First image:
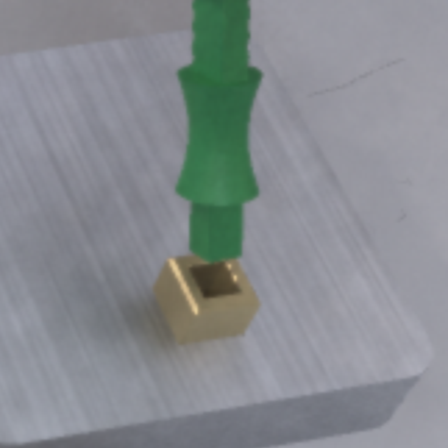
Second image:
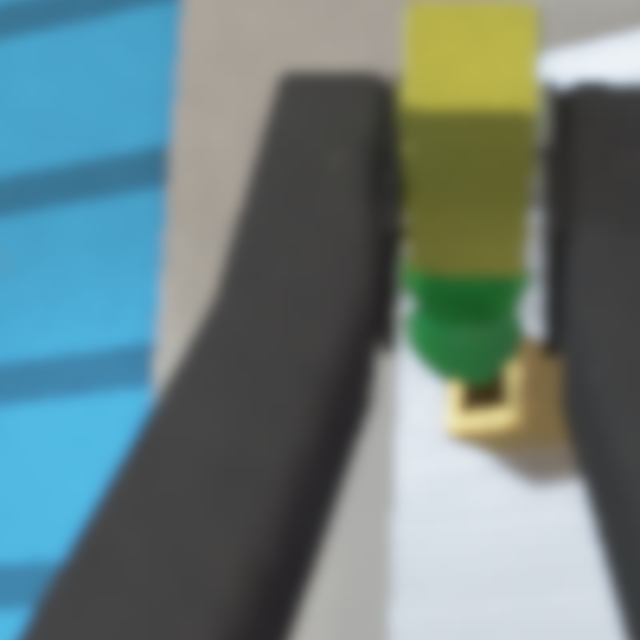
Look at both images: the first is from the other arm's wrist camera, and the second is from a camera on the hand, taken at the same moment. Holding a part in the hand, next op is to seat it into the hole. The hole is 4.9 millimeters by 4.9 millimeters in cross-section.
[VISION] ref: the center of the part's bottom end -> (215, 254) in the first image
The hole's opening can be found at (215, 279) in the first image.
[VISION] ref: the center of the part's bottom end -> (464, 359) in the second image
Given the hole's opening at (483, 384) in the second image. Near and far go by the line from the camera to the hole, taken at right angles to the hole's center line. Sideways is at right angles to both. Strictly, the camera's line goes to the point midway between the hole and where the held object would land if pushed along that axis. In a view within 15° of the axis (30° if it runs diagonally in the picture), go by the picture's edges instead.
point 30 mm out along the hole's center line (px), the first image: (299, 124)
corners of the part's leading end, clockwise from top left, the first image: (189, 250), (223, 245), (242, 257), (207, 263)
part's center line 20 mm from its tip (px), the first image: (219, 97)
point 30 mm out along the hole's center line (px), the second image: (281, 293)
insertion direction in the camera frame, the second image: [0.55, 0.34, 0.76]
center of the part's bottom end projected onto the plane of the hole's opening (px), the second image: (491, 371)
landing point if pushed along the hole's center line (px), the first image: (204, 275)
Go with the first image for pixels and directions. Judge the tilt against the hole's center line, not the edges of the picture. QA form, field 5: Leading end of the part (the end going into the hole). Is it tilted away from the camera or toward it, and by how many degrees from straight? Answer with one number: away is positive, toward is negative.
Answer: -25°
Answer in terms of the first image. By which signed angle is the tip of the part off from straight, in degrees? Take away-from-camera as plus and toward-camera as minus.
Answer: -25°
